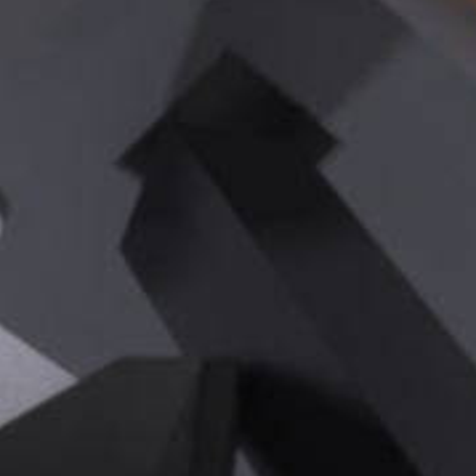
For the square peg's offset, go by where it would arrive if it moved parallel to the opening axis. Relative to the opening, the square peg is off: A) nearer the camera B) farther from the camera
A
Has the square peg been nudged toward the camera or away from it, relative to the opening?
Toward it
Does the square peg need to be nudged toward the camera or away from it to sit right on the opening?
Away from it
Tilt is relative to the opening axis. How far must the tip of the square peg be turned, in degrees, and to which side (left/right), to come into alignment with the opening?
11.5 degrees, right
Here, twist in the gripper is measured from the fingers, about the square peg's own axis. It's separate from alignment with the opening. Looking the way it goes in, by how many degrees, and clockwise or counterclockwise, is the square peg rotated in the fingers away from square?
It's rotated 25.2° clockwise away from square.
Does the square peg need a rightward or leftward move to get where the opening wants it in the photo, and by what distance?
Rightward, 2.5 mm
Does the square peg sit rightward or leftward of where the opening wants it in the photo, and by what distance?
Leftward, 2.5 mm
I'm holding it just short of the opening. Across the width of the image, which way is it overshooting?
To the left.
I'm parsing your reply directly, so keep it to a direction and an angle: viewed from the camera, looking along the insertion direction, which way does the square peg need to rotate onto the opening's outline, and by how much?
clockwise 22.7°
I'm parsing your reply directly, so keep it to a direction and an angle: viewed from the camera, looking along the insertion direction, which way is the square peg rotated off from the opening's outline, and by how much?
counterclockwise 22.7°
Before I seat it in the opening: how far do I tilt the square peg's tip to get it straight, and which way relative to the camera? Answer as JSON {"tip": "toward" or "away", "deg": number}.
{"tip": "away", "deg": 6.9}
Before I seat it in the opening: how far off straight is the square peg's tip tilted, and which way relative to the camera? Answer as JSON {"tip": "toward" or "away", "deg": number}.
{"tip": "toward", "deg": 6.9}
